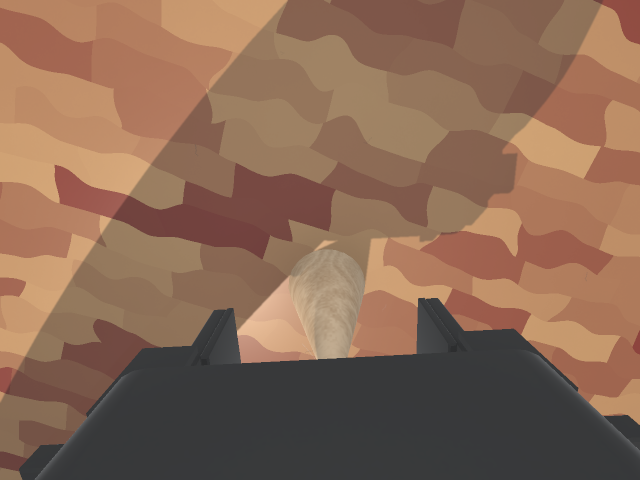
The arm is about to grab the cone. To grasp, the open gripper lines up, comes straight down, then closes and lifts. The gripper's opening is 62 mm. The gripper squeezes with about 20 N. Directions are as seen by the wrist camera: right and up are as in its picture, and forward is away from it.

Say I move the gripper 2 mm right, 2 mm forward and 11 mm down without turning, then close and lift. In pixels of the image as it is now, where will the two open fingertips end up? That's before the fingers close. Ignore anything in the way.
(244, 368) and (419, 358)

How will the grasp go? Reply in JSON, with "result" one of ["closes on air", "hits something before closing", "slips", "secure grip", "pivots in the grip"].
{"result": "secure grip"}

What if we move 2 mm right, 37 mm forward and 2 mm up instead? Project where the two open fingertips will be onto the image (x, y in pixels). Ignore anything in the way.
(263, 309) and (397, 301)

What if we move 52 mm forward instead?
(263, 307) and (386, 300)
